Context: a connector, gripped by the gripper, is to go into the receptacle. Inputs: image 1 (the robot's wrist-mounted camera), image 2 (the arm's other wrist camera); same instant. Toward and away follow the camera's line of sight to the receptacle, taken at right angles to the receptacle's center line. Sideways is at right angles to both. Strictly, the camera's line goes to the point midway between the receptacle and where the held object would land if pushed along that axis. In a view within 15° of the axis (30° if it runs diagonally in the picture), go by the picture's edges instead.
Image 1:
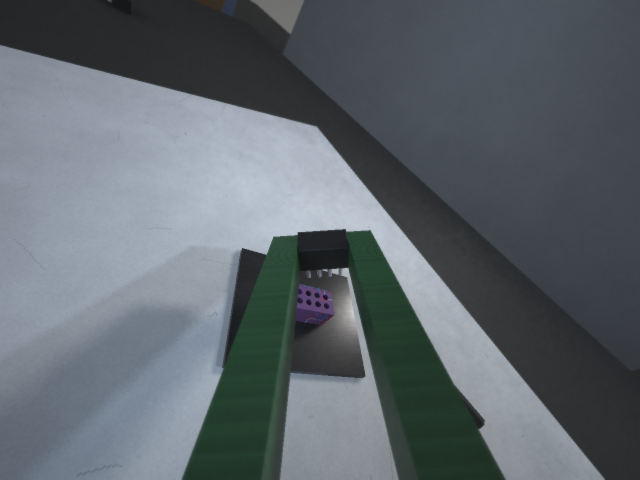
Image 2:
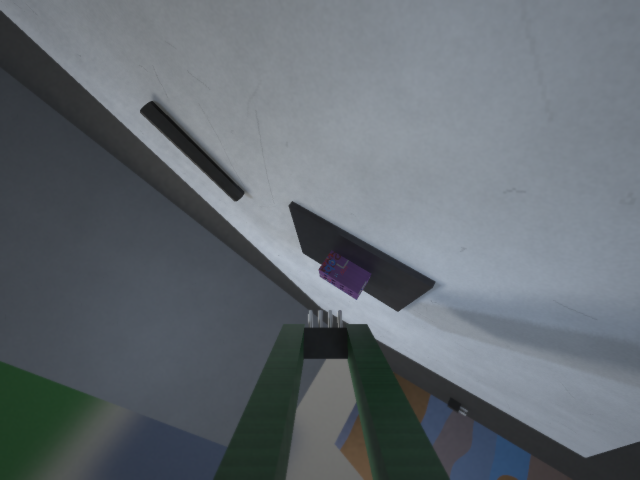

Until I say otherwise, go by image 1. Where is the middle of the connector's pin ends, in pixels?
(324, 271)
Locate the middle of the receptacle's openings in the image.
(313, 298)
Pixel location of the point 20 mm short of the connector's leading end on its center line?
(322, 244)
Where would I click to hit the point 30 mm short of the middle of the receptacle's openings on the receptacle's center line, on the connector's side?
(347, 265)
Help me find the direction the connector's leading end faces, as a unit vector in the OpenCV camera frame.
[0.05, 0.67, 0.74]
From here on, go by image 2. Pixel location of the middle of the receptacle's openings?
(338, 285)
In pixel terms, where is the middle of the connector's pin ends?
(325, 311)
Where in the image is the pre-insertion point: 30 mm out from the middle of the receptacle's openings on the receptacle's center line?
(305, 336)
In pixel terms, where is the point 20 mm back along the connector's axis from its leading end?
(325, 352)
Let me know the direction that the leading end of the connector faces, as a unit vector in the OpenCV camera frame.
[0.00, -0.91, 0.41]
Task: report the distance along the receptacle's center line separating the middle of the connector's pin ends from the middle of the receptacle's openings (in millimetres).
14 mm
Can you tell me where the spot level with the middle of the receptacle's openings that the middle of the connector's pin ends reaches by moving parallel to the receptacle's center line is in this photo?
(339, 289)
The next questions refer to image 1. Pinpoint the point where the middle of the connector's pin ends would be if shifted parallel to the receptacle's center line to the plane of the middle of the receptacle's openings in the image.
(310, 285)
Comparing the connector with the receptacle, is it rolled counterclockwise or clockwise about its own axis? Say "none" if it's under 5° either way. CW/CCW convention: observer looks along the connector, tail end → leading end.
none
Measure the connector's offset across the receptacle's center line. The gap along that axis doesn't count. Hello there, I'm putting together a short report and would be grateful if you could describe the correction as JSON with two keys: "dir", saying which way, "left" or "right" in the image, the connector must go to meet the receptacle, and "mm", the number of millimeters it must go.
{"dir": "right", "mm": 6}
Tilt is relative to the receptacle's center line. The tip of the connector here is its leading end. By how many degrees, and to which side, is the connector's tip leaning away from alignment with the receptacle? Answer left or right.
25 degrees, right
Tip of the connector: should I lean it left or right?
Left.
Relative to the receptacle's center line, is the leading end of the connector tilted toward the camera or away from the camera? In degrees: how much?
Away, 23°
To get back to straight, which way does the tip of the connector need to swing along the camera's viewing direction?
Toward the camera
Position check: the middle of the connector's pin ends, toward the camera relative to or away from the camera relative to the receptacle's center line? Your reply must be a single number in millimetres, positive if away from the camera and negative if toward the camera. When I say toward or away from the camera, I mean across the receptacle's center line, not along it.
5
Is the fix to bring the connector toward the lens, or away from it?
Toward the lens, 5 mm.
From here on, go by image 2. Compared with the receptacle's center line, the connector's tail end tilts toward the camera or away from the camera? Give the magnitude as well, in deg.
Toward, 4°
